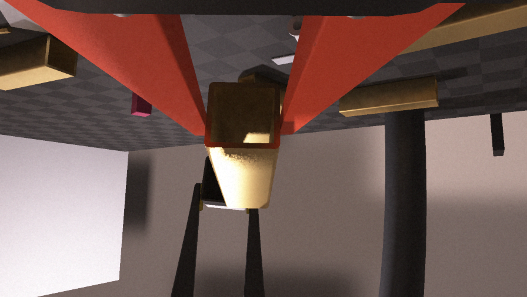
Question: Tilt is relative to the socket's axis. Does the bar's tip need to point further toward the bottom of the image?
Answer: No

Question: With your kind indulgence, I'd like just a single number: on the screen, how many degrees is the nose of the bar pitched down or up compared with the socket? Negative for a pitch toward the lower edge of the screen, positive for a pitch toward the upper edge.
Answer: -5°

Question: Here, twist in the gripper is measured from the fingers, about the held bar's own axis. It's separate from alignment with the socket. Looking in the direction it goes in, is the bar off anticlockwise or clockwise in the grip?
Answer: clockwise

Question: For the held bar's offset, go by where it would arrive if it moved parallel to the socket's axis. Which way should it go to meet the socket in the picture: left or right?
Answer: Left

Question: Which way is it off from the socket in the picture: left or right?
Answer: Right

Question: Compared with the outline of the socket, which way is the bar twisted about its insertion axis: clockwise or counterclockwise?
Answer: It's twisted counterclockwise.

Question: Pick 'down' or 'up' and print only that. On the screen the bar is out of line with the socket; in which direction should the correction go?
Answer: up
